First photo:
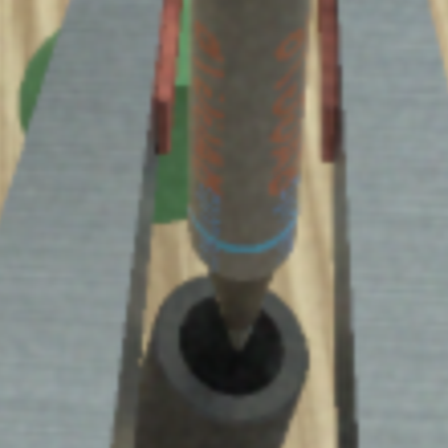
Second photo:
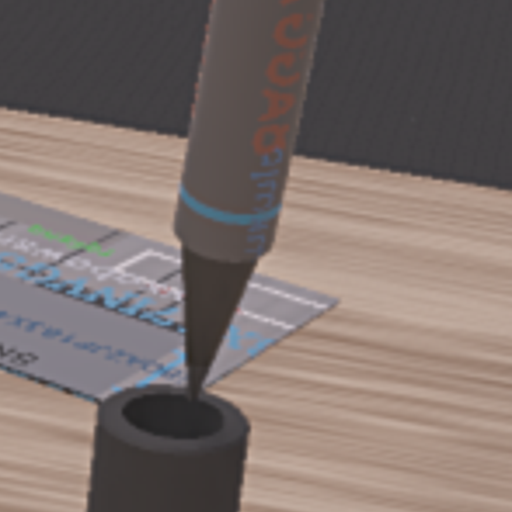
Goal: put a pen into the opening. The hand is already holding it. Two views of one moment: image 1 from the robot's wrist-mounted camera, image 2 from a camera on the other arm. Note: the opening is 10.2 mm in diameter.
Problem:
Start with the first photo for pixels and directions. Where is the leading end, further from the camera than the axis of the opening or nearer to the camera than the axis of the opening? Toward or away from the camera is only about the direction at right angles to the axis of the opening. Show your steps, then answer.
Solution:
The first photo: leading end at [238, 345], opening at [231, 344]
The second photo: leading end at [191, 398], opening at [174, 415]
Let g be the gap along the axis, d the offset away from the first photo's camera, and s the offset to the right in the first photo
s ≈ 0.6 mm
In the first photo it looks 0.1 mm out along the axis: 0.58 g + 0.82 d = 0.1
In the second photo it looks 1.9 mm out along the axis: 0.9 g + 0.22 d + 0.37 s = 1.9
Solving: g = 2.2 mm, d = -1.4 mm
Answer: Nearer
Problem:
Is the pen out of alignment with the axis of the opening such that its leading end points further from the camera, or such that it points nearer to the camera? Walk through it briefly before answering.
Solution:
Leading end at [238, 345]
30 mm back along its center line: [245, 156]
If it were straight, that would be at [307, 130]
The difference has a component of 41.9 px nearer to the camera
At about 9.64 px/mm, that's 41.9 / 9.64 = 4.3 mm
Its rear end leans asin(4.3 / 30) = 8° that way, so its leading end points further from the camera
Answer: Further
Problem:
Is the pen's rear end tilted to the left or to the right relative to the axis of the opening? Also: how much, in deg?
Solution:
Left, 8°
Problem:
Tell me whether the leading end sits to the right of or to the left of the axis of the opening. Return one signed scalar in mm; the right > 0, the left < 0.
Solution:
0.6
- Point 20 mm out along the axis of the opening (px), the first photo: [275, 206]
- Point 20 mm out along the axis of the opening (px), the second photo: [196, 226]
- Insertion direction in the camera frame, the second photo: [-0.11, 0.90, 0.42]
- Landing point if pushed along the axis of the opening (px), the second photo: [189, 418]
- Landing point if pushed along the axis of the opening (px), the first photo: [233, 359]
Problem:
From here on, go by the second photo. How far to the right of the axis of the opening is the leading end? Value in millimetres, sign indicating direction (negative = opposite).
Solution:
1.5
